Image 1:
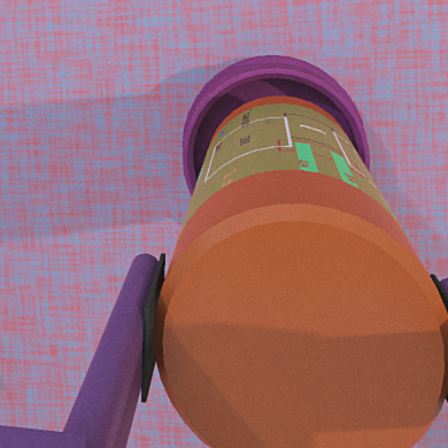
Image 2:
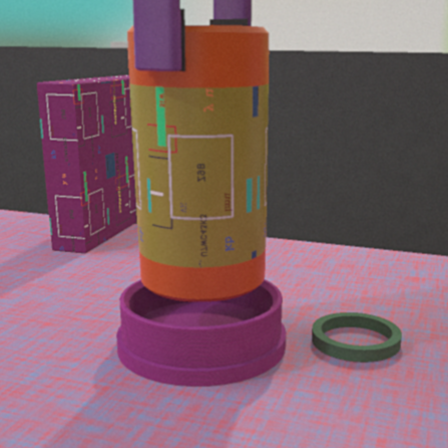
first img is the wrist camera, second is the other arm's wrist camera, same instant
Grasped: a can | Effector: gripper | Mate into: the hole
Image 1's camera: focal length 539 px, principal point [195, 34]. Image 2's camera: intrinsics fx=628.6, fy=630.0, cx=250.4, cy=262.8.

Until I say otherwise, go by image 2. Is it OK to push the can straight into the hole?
Yes. It's lined up and straight, so push it straight in.
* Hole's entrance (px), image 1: [274, 160]
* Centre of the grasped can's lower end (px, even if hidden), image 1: [279, 166]
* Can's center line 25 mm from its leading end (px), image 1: [282, 195]
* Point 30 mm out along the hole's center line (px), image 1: [279, 193]
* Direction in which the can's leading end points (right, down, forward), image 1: [0.12, -0.08, 0.99]
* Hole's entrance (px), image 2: [201, 294]
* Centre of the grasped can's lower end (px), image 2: [203, 279]
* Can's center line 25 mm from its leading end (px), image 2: [202, 218]
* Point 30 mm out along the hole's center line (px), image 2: [200, 220]
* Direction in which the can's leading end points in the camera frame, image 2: [-0.01, 0.94, 0.34]
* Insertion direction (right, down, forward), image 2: [-0.01, 0.95, 0.32]
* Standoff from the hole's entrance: 5.8 mm
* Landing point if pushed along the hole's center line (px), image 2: [203, 293]
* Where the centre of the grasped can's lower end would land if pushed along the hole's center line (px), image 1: [278, 161]
